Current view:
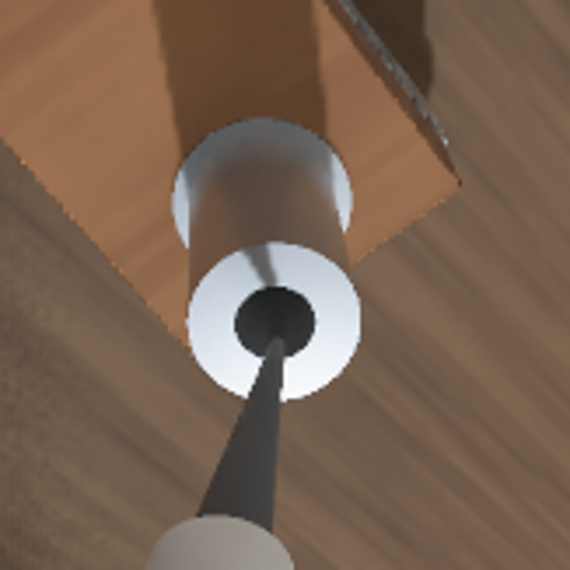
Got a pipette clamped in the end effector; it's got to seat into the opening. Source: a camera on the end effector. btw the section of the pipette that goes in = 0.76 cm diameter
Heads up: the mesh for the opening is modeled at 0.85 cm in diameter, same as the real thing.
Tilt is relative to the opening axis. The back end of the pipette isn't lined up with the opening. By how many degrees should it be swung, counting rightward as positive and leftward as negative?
+10°
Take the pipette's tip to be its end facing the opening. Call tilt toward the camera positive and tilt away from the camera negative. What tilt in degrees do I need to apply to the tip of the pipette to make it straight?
-6°
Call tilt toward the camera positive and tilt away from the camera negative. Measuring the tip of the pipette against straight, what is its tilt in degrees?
+6°
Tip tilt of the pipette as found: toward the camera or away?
As found, the tip is tilted 6° toward the camera.
